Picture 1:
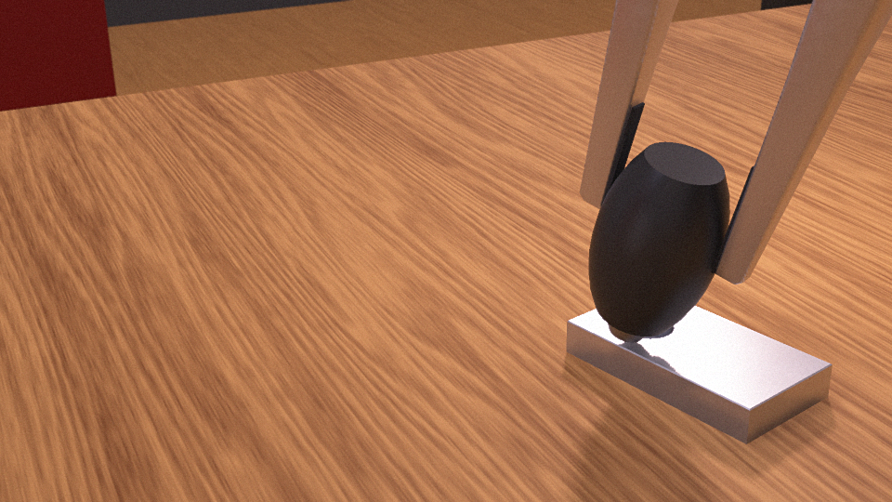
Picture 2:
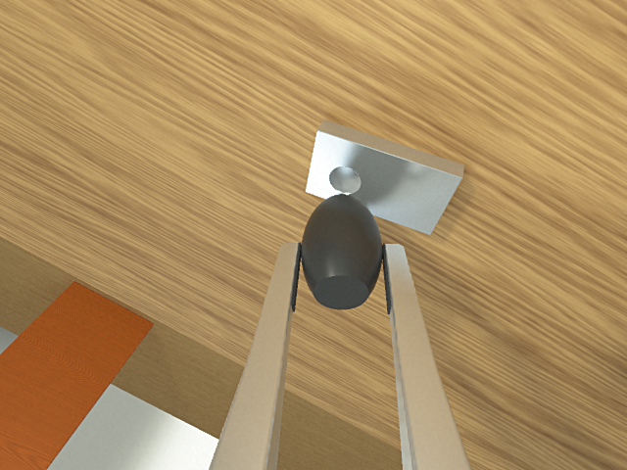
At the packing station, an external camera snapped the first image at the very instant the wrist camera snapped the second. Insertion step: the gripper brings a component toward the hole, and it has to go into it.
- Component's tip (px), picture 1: (625, 331)
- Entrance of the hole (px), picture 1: (646, 326)
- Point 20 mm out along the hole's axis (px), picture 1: (651, 255)
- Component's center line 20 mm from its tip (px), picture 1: (648, 267)
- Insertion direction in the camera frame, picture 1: [0.02, 0.91, 0.40]
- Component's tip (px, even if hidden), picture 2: (341, 202)
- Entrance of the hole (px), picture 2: (344, 180)
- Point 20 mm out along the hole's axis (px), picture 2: (330, 209)
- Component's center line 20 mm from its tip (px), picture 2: (341, 234)
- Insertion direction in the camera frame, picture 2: [0.32, -0.66, 0.68]
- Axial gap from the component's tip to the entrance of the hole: 2.6 mm
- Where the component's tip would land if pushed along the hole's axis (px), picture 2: (343, 199)
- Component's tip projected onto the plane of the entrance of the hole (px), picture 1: (625, 340)

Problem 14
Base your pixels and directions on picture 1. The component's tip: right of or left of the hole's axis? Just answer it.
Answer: Left

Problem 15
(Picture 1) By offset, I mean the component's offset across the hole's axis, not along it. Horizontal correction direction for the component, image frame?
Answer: right

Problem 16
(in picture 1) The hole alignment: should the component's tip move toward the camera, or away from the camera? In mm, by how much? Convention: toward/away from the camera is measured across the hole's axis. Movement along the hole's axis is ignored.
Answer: 8.7 mm away

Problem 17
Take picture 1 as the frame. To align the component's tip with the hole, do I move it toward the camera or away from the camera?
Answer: Away

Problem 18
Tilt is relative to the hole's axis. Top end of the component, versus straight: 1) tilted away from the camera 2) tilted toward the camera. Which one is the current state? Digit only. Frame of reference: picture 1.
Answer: 2

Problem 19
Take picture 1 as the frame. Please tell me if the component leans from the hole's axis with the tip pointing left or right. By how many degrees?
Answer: 13.3° left

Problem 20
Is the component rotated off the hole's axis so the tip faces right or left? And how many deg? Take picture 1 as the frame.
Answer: 13.3° left

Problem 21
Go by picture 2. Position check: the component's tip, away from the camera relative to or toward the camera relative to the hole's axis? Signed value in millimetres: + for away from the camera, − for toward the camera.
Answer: 9.7

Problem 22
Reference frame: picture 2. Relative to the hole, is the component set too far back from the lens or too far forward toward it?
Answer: Too far back from the lens, 9.7 mm.
